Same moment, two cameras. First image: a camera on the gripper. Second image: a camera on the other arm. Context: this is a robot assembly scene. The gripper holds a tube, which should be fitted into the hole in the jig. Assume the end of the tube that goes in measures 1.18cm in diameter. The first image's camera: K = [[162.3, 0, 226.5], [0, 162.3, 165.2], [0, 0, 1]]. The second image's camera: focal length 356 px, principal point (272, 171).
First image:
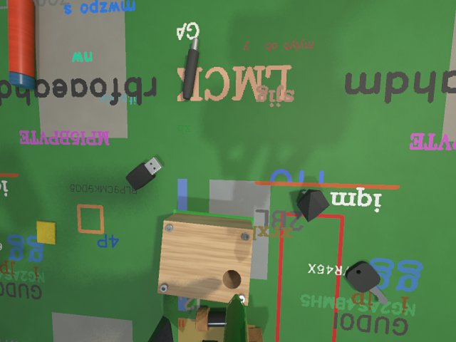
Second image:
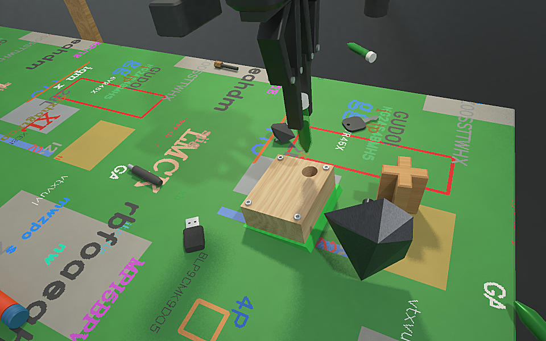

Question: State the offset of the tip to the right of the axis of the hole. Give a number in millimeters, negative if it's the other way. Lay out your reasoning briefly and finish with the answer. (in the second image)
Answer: Tip at (306, 152), hole at (309, 171)
Gap along the axis ≈ 19.5 mm
Pushed straight in, it lands at (308, 168)
Its miss has a component of 0.3 px to the left
Scale that way ≈ 1.09 px/mm
Offset = 0.3 / 1.09 = 0.3 mm
Answer: -0.3
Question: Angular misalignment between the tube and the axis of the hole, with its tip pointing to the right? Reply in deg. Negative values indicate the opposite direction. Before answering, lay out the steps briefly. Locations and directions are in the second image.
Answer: Tip at (306, 152)
20 mm back along its center line: (304, 134)
If it were straight, that would be at (304, 134)
The difference has a component of 0.0 px to the right
At about 1.17 px/mm, that's 0.0 / 1.17 = 0.0 mm
Its rear end leans asin(0.0 / 20) = 0° that way
Answer: 0
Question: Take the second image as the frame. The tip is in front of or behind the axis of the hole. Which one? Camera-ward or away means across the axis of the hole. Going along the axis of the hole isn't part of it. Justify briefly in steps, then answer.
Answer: The second image: tip at (306, 152), hole at (309, 171)
The first image: tip at (236, 296), hole at (231, 279)
Let g be the gap along the axis, d the offset away from the second image's camera, and s the offset to the right in the second image
s ≈ -0.3 mm
In the second image it looks 17.3 mm out along the axis: 0.74 g + 0.68 d = 17.3
In the first image it looks 8.7 mm out along the axis: 0.55 g - 0.4 d + 0.74 s = 8.7
Solving: g = 19.4 mm, d = 4.3 mm
Answer: behind
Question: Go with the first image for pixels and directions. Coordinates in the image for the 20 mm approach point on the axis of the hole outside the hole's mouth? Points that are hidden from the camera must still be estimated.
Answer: (230, 299)
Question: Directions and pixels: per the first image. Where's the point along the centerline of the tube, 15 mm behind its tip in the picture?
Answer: (235, 316)
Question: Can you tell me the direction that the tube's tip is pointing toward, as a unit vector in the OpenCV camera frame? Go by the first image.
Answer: [0.07, 0.03, 1.00]
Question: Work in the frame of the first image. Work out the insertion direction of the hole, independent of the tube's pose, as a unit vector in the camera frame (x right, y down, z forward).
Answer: [0.07, 0.03, 1.00]
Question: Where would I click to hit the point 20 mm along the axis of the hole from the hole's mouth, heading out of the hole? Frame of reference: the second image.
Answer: (307, 155)
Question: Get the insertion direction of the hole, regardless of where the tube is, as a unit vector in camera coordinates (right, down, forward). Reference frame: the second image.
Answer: [0.17, 0.73, 0.66]
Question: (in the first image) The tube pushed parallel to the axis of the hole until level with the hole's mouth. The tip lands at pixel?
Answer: (236, 277)
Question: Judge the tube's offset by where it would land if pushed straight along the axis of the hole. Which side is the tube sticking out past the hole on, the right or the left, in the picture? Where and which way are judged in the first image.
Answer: right
